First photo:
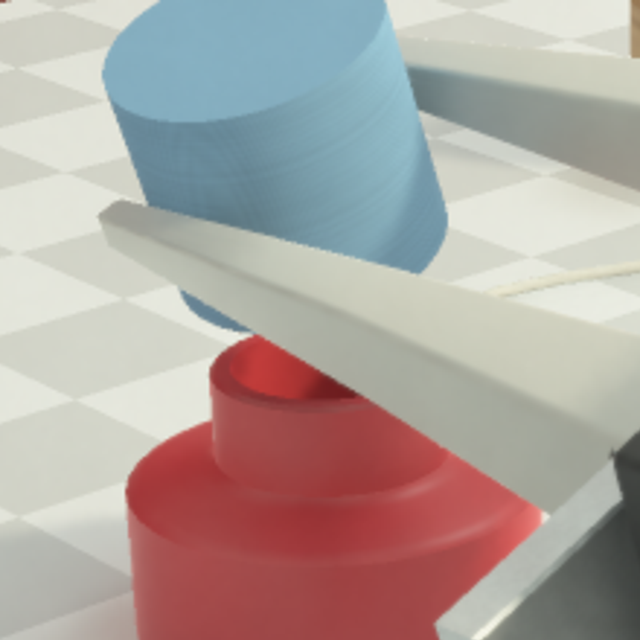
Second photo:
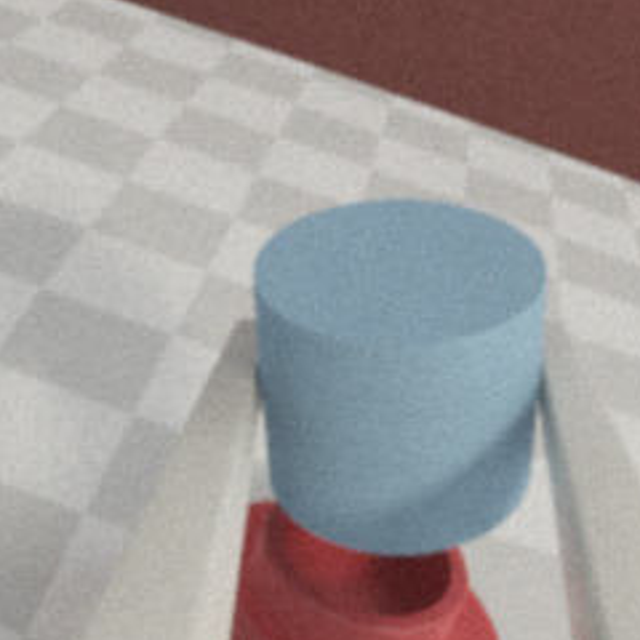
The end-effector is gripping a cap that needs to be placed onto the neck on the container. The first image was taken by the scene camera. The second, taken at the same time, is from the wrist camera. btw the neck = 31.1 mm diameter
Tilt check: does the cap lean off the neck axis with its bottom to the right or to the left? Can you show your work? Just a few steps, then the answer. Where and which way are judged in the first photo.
Bottom at (313,250)
30 mm back along its center line: (246,48)
If it were straight, that would be at (301,18)
The difference has a component of 55.7 px to the left
At about 8.18 px/mm, that's 55.7 / 8.18 = 6.8 mm
Its top leans asin(6.8 / 30) = 13° that way, so its bottom points to the right
Final answer: Right

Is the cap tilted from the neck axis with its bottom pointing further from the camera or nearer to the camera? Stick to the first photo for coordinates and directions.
Further

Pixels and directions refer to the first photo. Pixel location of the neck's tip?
(328,363)

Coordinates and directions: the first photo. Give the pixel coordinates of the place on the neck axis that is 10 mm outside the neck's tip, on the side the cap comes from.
(324,290)

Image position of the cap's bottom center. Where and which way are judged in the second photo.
(399,465)

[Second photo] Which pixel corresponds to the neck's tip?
(369,550)

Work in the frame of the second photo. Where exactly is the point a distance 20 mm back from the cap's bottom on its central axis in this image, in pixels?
(399,343)

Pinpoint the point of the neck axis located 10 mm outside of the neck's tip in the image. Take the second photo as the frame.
(391,500)

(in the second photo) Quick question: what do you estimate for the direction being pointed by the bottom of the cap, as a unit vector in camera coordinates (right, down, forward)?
[0.00, 0.88, 0.47]

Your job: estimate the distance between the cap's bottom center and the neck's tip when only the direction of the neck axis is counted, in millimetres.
15.3

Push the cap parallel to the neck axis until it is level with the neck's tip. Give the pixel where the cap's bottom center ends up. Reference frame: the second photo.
(365,543)

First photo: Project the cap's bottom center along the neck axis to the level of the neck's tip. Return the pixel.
(318,362)

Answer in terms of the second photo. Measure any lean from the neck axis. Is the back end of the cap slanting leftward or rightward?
It slants leftward.
